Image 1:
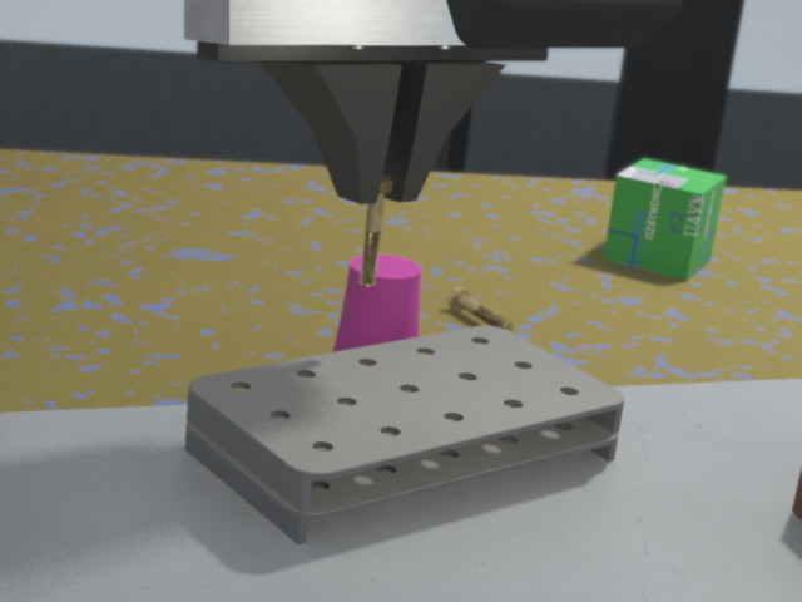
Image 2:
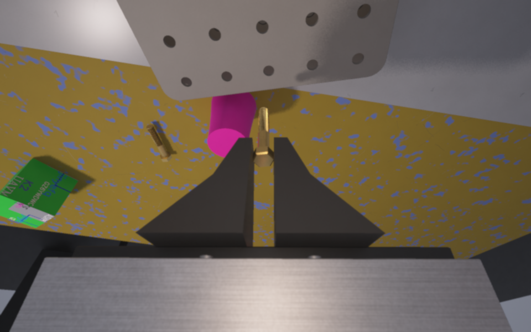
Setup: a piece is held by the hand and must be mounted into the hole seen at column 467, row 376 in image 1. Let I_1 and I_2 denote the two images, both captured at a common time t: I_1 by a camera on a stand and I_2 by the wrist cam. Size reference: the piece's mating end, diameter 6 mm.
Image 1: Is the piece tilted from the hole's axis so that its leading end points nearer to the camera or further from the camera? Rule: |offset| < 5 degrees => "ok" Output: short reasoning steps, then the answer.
Leading end at x=366, y=283
30 mm back along its center line: x=375, y=205
If it were straight, that would be at x=375, y=204
The difference has a component of 1.0 px nearer to the camera
At about 0.81 px/mm, that's 1.0 / 0.81 = 1.2 mm
Its back end leans asin(1.2 / 30) = 2° that way, so its leading end points further from the camera
Final answer: ok

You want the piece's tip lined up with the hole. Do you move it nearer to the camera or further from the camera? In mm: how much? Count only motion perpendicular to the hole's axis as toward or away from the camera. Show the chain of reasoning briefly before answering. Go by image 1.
Image 1: leading end at x=366, y=283, hole at x=467, y=376
Image 2: leading end at x=263, y=111, hole at x=214, y=34
Let g be the gap along the axis, d the offset away from image 1's camera, and s the offset to the right in image 1
s ≈ -40.1 mm
In image 1 it looks 28.5 mm out along the axis: 0.92 g + 0.39 d + 0.02 s = 28.5
In image 2 it looks 23.6 mm out along the axis: 0.39 g + 0.92 d - 0.03 s = 23.6
Solving: g = 26.2 mm, d = 13.2 mm
Final answer: nearer, 13.2 mm

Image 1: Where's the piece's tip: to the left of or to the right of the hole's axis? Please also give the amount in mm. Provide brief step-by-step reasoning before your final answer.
Leading end at x=366, y=283, hole at x=467, y=376
Gap along the axis ≈ 25.9 mm
Pushed straight in, it lands at x=360, y=349
Its miss has a component of 110.2 px to the left
Scale that way ≈ 2.75 px/mm
Offset = 110.2 / 2.75 = 40.1 mm
Final answer: left, 40.1 mm
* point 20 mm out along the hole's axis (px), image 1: x=474, y=324
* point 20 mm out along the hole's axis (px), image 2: x=208, y=50
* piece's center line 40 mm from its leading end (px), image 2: x=263, y=159
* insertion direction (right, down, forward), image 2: [0.01, -0.74, 0.67]
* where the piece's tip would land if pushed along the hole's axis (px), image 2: x=264, y=87

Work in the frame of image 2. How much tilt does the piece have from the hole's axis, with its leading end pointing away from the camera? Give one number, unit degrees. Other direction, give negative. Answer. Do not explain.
3

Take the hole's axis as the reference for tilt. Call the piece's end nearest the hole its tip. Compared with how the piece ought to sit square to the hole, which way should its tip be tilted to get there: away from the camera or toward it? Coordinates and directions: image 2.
Toward it
